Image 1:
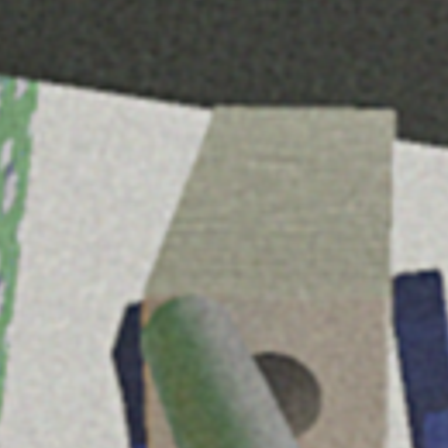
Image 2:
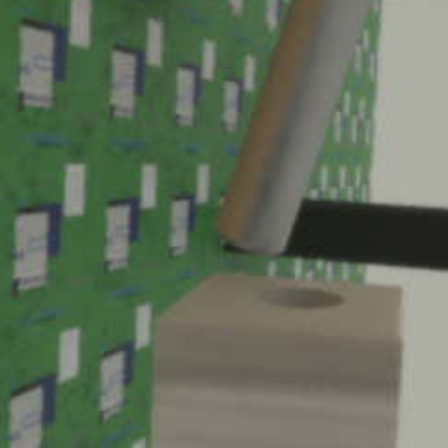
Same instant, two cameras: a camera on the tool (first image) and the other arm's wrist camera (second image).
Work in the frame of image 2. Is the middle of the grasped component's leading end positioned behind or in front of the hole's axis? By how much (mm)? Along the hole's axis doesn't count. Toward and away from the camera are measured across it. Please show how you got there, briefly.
Image 2: leading end at (246, 245), hole at (298, 297)
Image 1: leading end at (187, 335), hole at (271, 398)
Let g be the gap along the axis, d the offset away from image 2's camera, and s the offset to the right in image 2
s ≈ -6.1 mm
In image 2 it looks 5.8 mm out along the axis: 0.98 g + 0.22 d + 0.01 s = 5.8
In image 1 it looks -4.5 mm out along the axis: 0.46 g - 0.84 d - 0.28 s = -4.5
Solving: g = 3.8 mm, d = 9.5 mm
Answer: behind, 9.5 mm
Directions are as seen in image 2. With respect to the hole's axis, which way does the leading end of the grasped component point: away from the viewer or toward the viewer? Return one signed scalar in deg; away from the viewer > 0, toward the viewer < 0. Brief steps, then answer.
If it were straight, the grasped component would be seen about 81° from end-on
It's seen about 81° from end-on
Its rear end leans 81 - 81 = 0°
Answer: 0
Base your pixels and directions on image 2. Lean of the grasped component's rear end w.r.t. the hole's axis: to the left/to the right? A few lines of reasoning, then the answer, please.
Leading end at (246, 245)
20 mm back along its center line: (302, 83)
If it were straight, that would be at (253, 73)
The difference has a component of 49.5 px to the right
At about 8.69 px/mm, that's 49.5 / 8.69 = 5.7 mm
Its rear end leans asin(5.7 / 20) = 17° that way, so its leading end points to the left
Answer: right
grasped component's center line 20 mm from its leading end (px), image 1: (225, 423)
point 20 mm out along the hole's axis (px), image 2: (306, 110)
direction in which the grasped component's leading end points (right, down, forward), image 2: [-0.33, 0.94, 0.12]
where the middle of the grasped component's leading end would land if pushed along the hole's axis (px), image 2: (245, 277)
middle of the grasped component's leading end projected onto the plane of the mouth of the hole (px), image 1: (192, 318)
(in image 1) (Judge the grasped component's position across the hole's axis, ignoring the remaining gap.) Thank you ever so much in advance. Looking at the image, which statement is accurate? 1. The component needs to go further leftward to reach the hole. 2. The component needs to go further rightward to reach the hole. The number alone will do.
2
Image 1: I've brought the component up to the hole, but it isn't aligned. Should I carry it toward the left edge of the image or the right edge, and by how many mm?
The right edge, 9.1 mm
